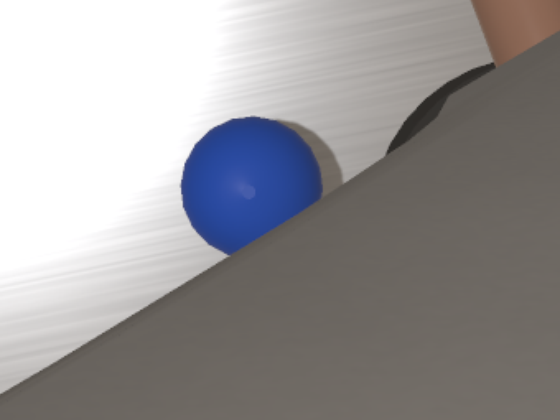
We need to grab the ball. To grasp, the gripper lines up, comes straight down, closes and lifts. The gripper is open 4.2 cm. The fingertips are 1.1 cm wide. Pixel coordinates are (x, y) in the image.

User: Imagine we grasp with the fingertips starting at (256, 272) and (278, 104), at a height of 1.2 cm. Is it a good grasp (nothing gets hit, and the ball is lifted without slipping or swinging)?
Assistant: Yes.
